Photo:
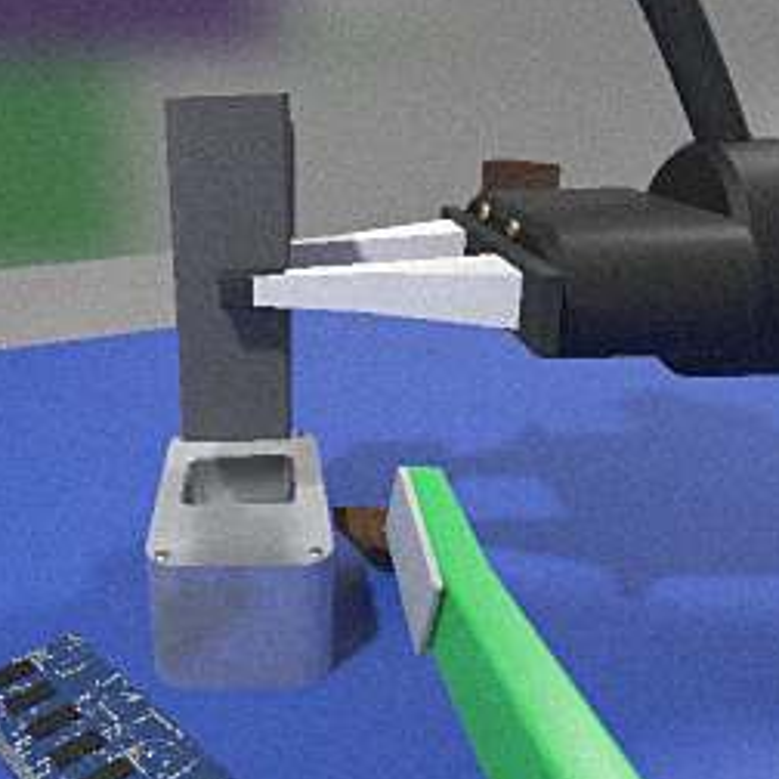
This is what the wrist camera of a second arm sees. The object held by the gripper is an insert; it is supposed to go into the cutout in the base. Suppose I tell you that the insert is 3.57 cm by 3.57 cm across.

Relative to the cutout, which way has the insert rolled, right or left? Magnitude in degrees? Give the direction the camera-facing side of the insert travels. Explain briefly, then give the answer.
Across its bottom, its midline runs from (186, 421) to (290, 419)
Matched to the cutout, that would run from (186, 421) to (290, 419)
So it's rolled about 0°
=> 0°
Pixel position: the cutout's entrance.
(239, 478)
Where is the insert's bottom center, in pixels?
(238, 420)
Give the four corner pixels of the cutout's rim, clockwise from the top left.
(189, 457), (290, 455), (294, 502), (182, 504)
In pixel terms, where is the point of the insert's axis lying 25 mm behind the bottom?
(236, 350)
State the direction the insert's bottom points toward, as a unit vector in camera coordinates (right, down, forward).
[0.03, 0.94, 0.35]
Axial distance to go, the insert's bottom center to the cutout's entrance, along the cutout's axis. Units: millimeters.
21.8 mm
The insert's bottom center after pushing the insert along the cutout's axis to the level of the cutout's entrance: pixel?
(240, 478)
